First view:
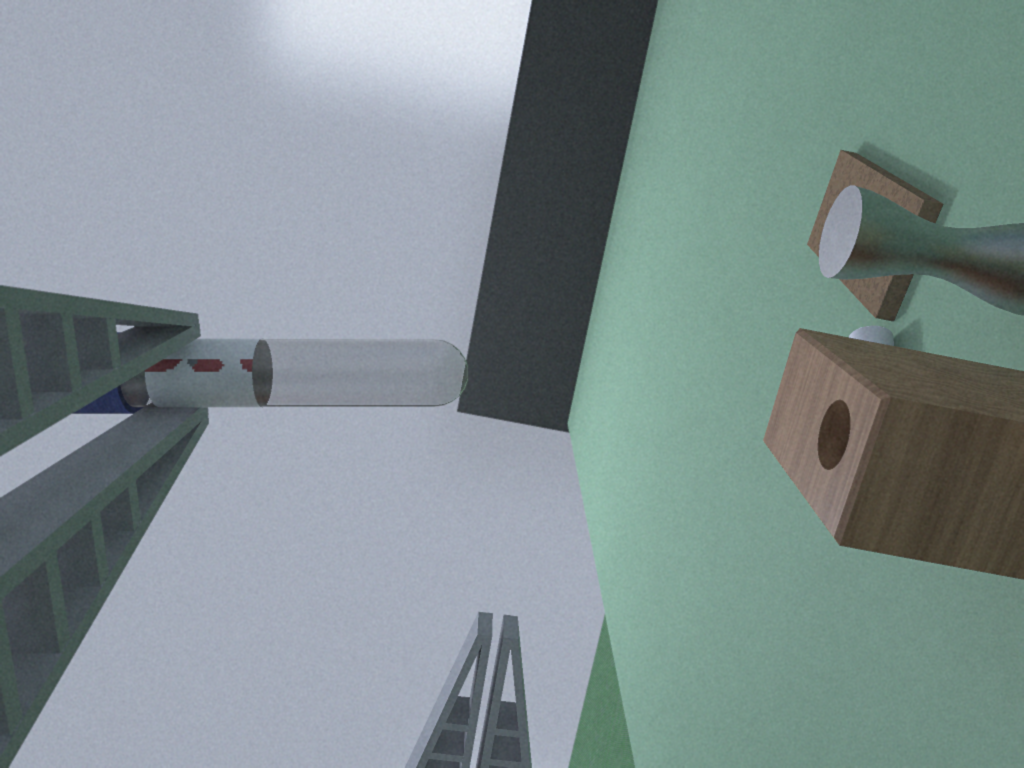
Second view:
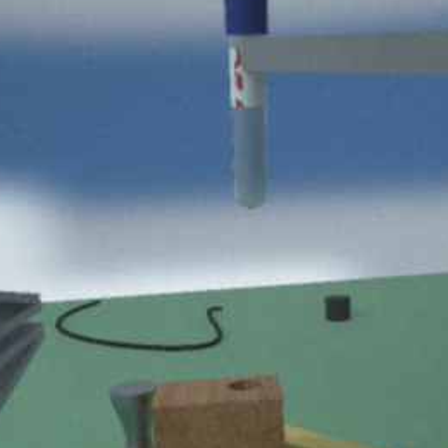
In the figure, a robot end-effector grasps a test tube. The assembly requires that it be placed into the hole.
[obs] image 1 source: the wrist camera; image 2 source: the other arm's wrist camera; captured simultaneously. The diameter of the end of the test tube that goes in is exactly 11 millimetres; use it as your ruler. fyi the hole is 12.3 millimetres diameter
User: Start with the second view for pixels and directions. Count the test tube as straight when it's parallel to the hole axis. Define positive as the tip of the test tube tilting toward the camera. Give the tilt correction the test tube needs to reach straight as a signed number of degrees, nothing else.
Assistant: 10.7
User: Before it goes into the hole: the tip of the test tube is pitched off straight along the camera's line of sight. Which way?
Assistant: Away from the lens
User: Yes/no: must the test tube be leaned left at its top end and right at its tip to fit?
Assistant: yes
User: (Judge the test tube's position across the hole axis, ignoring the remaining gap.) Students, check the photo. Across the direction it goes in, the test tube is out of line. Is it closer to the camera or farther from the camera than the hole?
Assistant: Farther
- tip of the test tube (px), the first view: (467, 372)
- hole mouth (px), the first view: (833, 434)
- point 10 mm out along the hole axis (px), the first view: (776, 424)
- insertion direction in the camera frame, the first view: [0.98, 0.18, 0.03]
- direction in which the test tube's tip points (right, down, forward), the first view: [1.00, 0.00, 0.00]
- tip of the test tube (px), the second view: (251, 207)
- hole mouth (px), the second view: (244, 385)
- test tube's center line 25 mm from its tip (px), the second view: (249, 131)
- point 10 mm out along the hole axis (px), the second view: (242, 358)
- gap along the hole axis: 63.6 mm
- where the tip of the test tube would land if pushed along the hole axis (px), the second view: (261, 383)
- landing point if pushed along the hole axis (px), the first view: (847, 444)
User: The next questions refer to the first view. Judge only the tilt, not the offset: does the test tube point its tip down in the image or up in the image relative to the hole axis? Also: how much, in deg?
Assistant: 10.7 deg up
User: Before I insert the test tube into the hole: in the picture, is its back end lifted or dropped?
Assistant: Dropped
